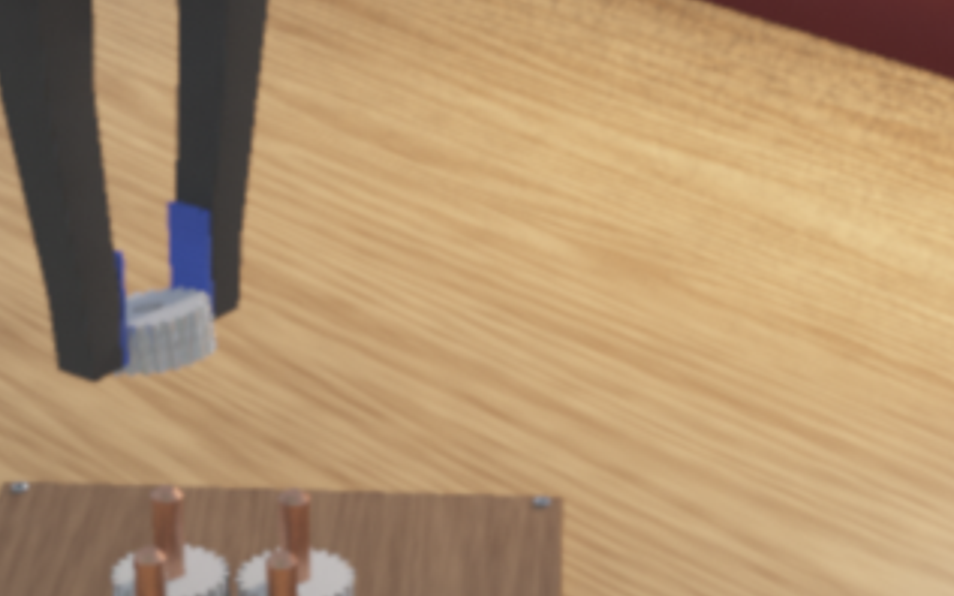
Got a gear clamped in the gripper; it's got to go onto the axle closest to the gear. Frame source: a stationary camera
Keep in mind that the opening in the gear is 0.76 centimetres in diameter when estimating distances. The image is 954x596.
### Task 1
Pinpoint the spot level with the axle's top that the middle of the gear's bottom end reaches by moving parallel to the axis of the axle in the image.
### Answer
(162, 487)

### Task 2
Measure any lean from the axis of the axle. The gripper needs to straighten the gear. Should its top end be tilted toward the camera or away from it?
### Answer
toward

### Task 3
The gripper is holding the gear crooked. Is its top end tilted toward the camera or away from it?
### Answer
away

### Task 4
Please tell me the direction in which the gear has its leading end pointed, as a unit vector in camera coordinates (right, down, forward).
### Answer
[0.14, 0.93, 0.35]

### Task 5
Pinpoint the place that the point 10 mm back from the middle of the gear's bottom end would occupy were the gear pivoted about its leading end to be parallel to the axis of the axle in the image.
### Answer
(154, 315)

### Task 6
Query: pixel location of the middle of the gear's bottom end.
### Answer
(156, 355)

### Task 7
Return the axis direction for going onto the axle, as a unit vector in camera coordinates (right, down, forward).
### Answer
[0.01, 0.89, 0.46]

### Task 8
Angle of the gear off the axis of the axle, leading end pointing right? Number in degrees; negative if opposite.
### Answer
7

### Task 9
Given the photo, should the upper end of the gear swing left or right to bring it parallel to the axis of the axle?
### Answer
Right

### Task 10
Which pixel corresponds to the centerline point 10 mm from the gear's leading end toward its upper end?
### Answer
(149, 313)
